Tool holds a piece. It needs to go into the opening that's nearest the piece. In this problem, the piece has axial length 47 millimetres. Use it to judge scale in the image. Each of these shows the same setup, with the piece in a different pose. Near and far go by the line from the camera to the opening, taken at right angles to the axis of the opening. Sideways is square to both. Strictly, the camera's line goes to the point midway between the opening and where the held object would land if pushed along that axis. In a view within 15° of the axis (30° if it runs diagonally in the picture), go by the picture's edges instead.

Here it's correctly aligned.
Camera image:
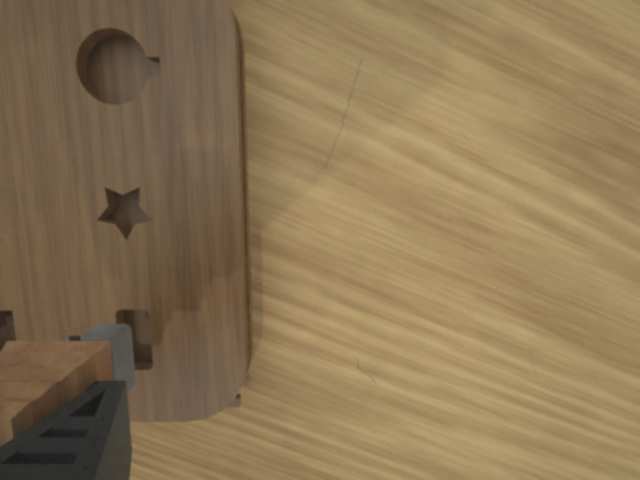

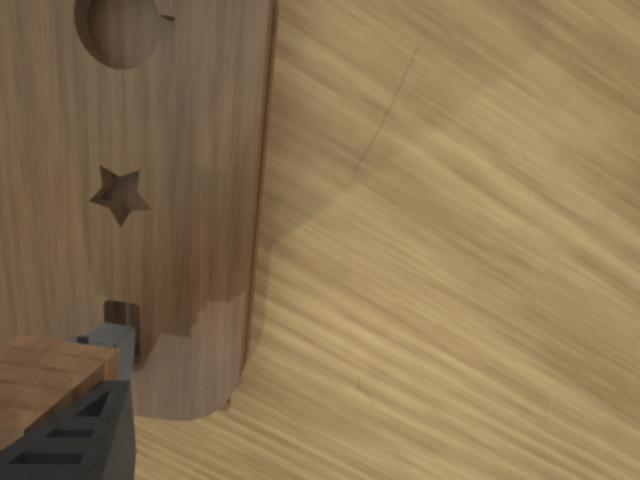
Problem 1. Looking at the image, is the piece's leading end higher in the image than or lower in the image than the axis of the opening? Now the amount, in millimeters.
Lower, 3.3 mm
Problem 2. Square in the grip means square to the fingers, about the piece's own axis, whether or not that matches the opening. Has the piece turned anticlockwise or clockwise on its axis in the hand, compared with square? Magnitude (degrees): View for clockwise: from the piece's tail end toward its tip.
Clockwise, 9 deg
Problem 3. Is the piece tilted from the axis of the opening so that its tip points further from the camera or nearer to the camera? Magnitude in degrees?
Further, 7 deg
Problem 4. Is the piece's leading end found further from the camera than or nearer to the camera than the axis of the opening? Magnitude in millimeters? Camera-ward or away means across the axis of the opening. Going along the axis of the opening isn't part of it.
Further, 4.2 mm
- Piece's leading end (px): [116, 355]
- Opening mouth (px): [122, 333]
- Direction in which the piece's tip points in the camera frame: [0.00, -0.16, 0.99]

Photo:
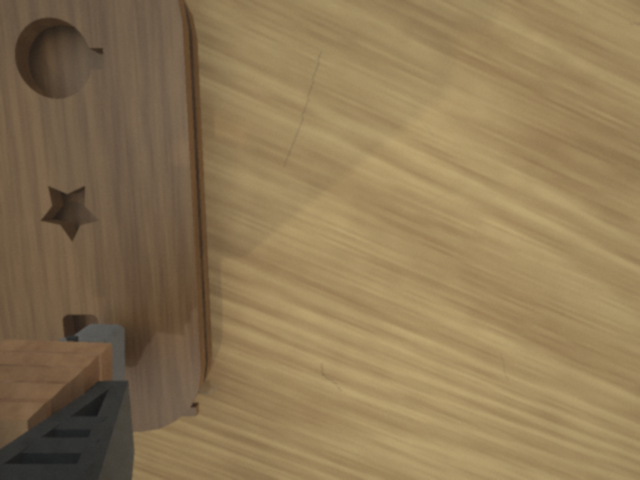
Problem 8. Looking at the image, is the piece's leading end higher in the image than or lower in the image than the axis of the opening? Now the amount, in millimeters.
Lower, 5.9 mm
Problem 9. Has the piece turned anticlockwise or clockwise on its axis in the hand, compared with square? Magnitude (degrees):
Clockwise, 4 deg
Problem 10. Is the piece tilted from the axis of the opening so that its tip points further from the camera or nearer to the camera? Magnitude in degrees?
Further, 3 deg
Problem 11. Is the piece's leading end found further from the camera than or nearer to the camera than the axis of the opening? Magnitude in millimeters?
Nearer, 7.2 mm
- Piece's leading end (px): [107, 355]
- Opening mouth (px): [83, 346]
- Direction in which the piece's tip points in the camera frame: [-0.07, -0.16, 0.98]

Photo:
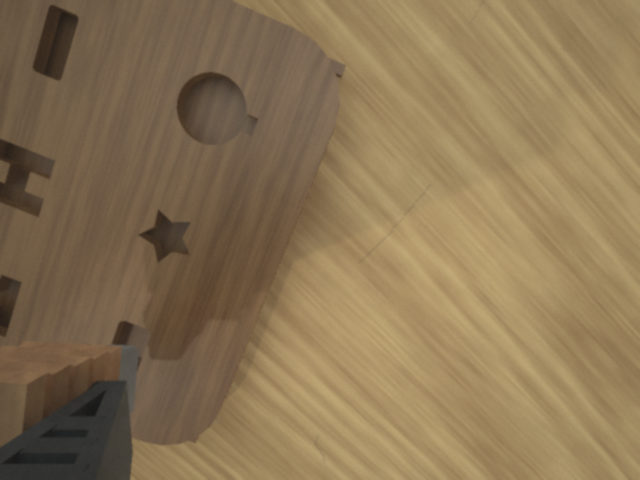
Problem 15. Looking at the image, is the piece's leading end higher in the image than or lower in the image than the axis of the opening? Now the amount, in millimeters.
Lower, 4.2 mm
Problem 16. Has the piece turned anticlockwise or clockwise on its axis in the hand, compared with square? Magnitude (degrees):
Clockwise, 3 deg
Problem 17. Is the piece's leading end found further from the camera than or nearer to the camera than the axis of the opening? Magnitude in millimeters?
Nearer, 1.9 mm
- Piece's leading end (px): [119, 378]
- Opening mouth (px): [126, 352]
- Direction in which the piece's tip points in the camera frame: [0.02, 0.08, 1.00]
